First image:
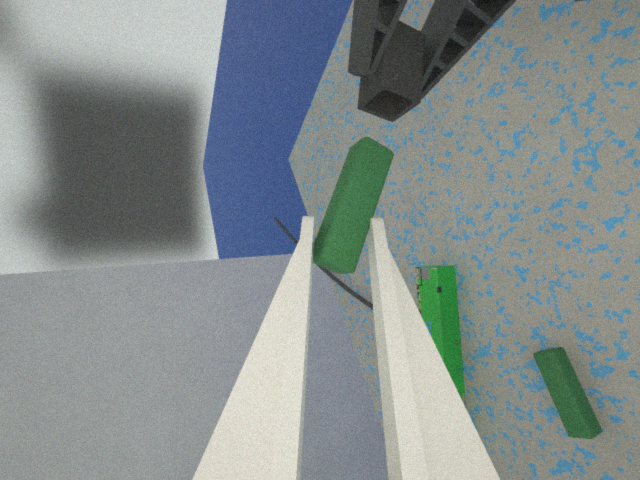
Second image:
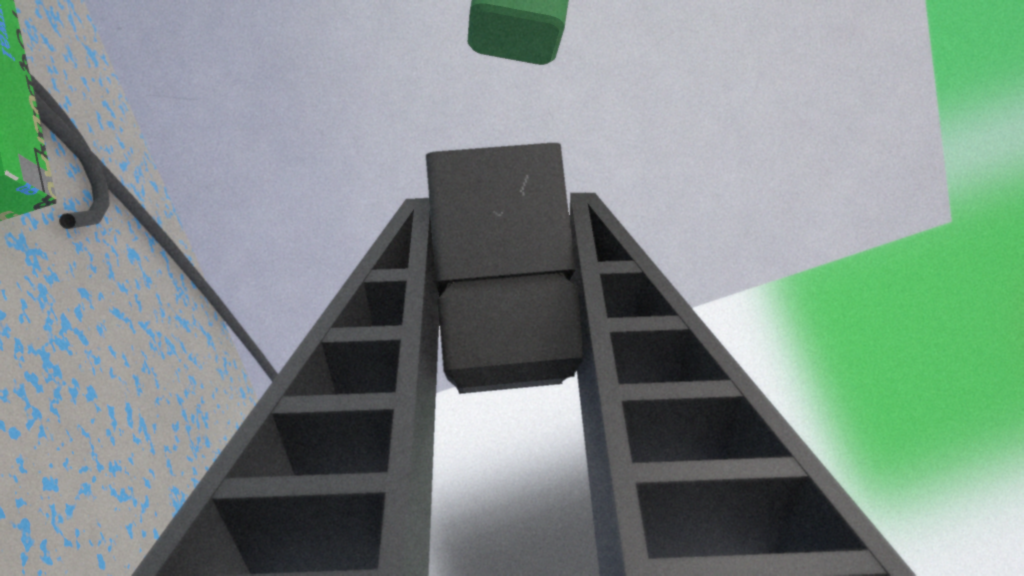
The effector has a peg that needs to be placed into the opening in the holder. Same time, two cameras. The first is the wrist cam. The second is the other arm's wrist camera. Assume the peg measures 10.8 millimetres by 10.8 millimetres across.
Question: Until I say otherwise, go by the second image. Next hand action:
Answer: Tilt the peg's back end 14° to the left and 3° nearer to the camera, pivoting on its tip. Turn it 3° clockwise, as seen from its back end. Shift the peg 4 mm to the left and 1 mm nearer to the camera. Then push it straight in.
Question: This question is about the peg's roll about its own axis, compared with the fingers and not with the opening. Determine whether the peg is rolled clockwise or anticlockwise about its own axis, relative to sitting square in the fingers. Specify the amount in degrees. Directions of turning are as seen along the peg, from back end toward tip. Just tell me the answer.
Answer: Clockwise, 24°
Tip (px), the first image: (371,150)
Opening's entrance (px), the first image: (388,105)
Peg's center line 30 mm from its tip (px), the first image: (338,244)
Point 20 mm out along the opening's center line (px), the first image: (382,167)
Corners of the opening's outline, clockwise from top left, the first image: (362,107), (383,89), (415,102), (391,119)
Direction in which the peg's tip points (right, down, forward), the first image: [0.34, -0.91, 0.24]
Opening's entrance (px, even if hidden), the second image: (492,169)
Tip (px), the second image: (513,39)
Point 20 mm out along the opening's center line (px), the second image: (476,4)
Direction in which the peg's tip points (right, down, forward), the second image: [-0.15, 0.97, -0.22]
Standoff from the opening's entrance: 16 mm
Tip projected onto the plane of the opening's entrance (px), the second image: (527,168)
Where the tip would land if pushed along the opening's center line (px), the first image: (376,101)
